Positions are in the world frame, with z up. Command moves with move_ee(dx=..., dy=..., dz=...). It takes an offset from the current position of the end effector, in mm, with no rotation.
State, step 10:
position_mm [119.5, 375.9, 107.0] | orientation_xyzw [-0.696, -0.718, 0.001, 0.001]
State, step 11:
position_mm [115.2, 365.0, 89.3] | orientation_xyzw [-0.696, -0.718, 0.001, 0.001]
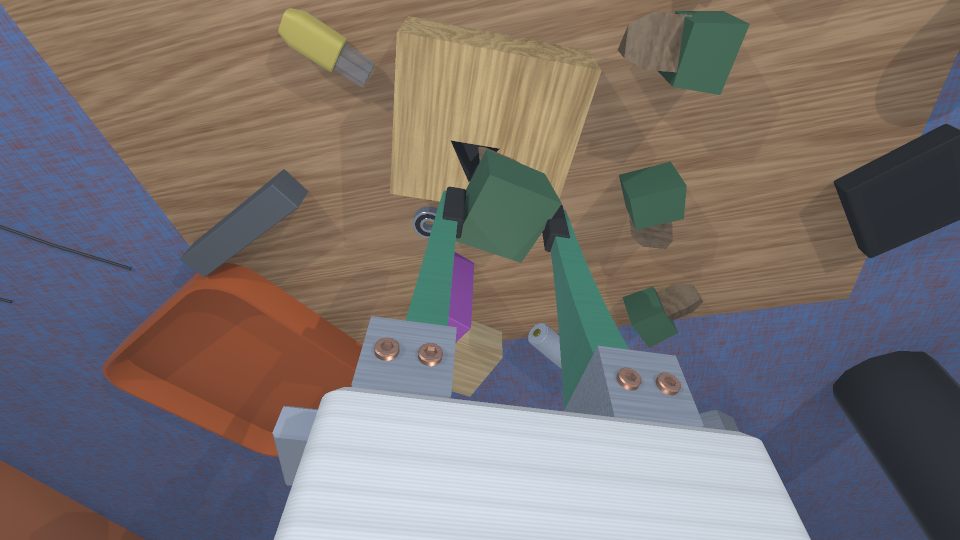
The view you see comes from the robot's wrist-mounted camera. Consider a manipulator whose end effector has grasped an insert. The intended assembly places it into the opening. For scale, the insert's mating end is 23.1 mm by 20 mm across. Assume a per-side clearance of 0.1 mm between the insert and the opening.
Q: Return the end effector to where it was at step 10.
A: move_ee(dx=4.3, dy=10.9, dz=17.7)

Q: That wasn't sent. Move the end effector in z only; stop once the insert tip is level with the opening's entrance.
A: move_ee(dx=0.0, dy=0.0, dz=-27.0)

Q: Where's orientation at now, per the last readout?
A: [-0.696, -0.718, 0.001, 0.001]
